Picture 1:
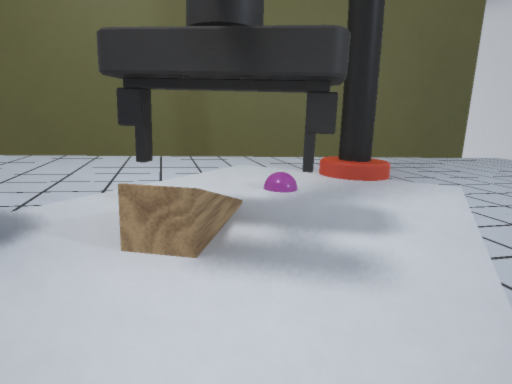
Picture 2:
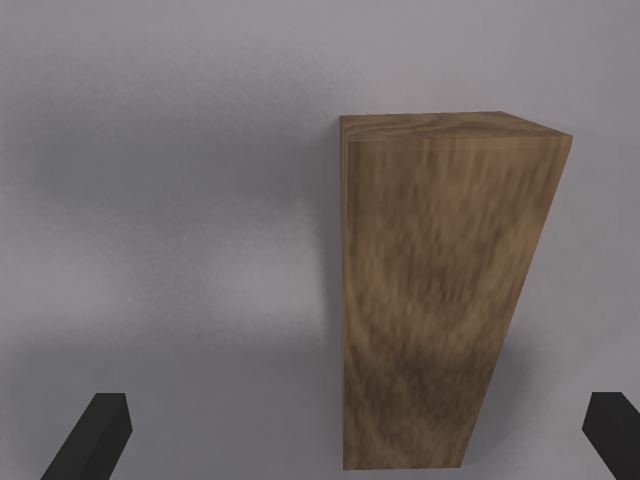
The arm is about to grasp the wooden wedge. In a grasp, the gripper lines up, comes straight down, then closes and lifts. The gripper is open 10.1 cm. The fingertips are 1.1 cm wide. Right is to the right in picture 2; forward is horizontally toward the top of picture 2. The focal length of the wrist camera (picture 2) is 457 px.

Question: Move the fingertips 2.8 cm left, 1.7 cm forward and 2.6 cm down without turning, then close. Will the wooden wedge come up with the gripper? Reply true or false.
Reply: false

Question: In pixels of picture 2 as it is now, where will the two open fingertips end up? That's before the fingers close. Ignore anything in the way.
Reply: (49, 286) and (436, 286)

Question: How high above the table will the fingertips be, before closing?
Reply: 1.2 cm

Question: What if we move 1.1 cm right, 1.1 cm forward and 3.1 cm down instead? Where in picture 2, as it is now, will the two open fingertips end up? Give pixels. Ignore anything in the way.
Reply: (207, 295) and (573, 295)

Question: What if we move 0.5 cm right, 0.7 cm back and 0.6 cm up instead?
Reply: (146, 457) and (617, 456)
